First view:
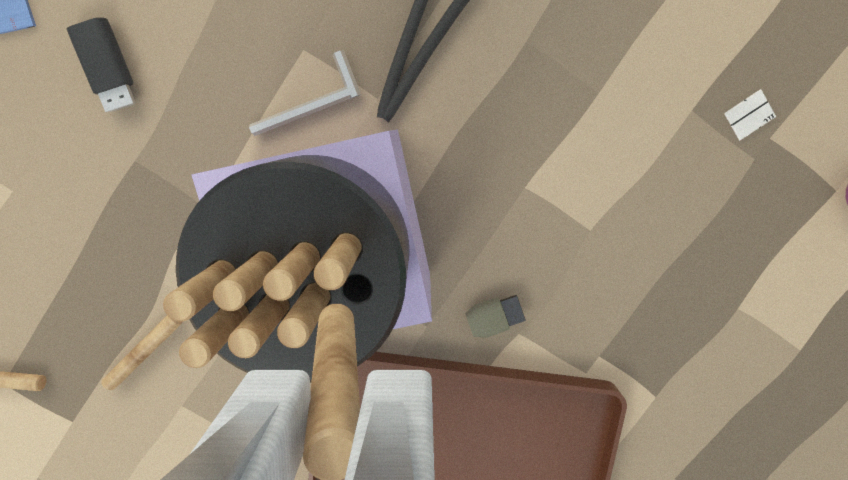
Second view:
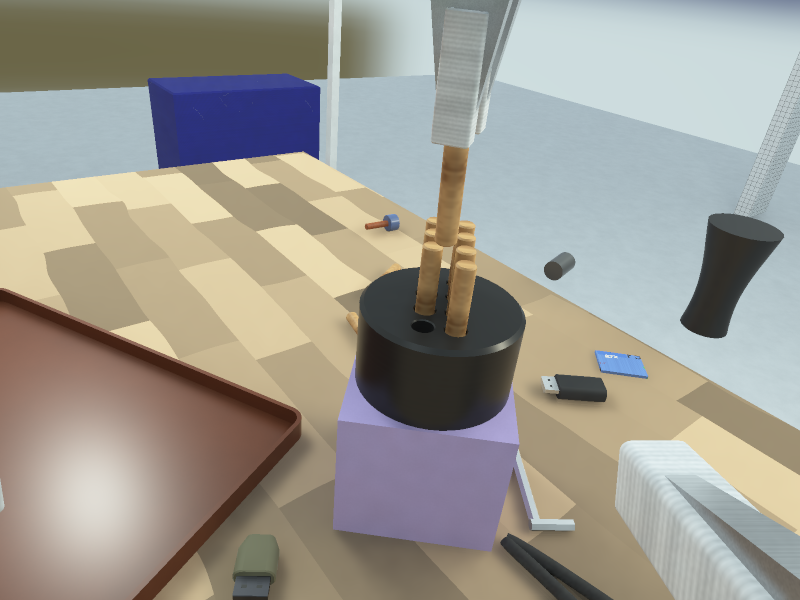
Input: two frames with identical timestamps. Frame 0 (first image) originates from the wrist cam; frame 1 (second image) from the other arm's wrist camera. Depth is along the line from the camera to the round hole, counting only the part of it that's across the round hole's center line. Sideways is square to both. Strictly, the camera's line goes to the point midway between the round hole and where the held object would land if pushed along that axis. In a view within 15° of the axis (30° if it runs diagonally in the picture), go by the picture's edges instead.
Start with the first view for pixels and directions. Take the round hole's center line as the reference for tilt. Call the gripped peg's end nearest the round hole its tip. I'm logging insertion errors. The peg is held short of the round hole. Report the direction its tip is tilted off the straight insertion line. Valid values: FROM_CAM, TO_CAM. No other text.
FROM_CAM
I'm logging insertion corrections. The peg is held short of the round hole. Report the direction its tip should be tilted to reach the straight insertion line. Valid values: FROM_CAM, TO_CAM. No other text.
TO_CAM
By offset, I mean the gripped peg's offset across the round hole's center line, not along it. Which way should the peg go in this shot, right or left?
It should go right.
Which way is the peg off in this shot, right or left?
It's off to the left.
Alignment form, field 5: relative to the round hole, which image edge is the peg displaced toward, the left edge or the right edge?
Left edge
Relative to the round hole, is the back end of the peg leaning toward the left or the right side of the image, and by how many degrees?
Toward the right side, 8 degrees
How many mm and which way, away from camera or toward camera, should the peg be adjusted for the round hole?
3.9 mm away from the camera.
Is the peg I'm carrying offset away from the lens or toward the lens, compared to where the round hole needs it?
It's offset toward the lens.
